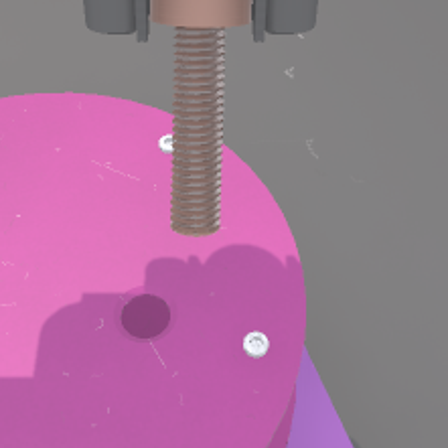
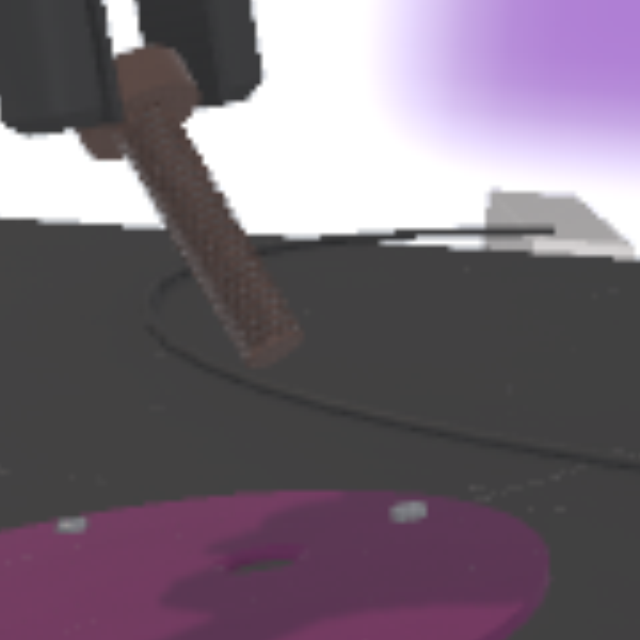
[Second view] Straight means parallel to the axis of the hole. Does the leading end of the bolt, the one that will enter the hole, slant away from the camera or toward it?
toward

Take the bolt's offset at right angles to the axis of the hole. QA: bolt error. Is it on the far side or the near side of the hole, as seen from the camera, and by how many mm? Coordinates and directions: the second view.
Far side, 7 mm

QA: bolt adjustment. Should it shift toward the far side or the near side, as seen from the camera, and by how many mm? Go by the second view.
Near side, 7 mm

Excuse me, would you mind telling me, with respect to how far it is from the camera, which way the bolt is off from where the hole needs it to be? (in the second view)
Too far from the camera

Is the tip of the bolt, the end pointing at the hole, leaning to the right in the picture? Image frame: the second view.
Yes

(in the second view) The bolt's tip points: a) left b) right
b

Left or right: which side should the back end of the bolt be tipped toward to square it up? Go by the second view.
Right

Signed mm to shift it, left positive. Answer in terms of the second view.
5 mm
